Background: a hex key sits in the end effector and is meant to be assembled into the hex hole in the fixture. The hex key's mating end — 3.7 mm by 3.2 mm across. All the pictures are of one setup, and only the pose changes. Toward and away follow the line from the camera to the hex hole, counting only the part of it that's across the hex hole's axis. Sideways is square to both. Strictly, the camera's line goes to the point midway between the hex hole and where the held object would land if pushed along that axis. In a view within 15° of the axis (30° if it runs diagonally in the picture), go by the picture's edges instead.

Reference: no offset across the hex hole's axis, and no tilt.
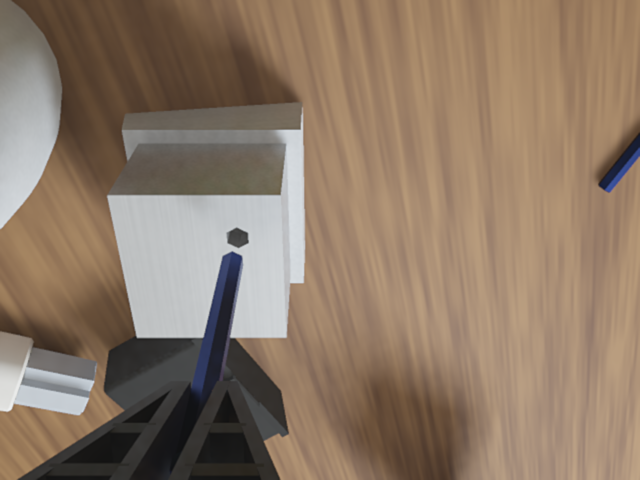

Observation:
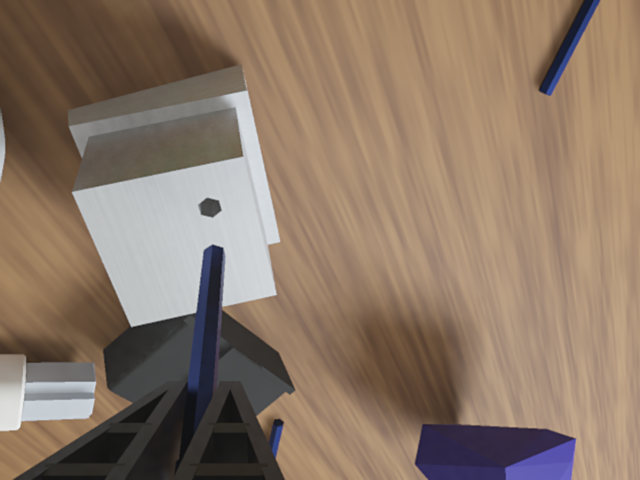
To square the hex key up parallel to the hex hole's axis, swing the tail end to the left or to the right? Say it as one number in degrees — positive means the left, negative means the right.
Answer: -5
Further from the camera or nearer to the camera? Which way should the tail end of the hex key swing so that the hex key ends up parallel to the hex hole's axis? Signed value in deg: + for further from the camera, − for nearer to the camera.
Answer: -1
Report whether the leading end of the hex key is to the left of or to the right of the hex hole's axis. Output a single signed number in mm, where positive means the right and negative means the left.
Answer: 0
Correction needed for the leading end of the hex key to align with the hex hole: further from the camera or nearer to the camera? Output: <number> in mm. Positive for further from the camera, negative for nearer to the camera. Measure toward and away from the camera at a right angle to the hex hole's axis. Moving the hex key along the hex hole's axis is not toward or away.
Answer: -2
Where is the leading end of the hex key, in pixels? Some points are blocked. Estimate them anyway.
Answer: (214, 252)
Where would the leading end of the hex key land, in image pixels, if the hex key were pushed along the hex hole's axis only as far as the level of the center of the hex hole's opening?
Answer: (212, 216)

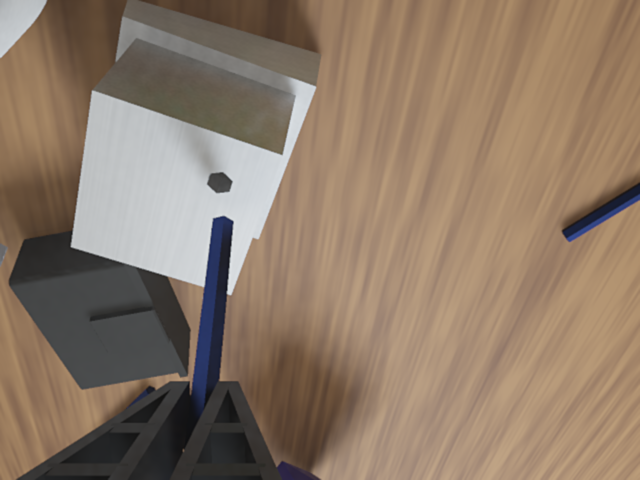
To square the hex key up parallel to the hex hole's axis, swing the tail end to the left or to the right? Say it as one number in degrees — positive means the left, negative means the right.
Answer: 8
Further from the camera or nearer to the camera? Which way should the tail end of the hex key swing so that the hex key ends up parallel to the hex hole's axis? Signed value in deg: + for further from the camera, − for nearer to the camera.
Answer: -8
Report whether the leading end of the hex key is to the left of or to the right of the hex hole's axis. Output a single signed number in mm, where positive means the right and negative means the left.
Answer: 2
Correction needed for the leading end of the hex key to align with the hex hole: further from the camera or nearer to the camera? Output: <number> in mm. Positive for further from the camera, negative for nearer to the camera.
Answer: -4
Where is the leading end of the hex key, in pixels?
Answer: (222, 222)
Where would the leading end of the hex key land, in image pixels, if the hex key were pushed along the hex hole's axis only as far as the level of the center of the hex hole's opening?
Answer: (227, 206)
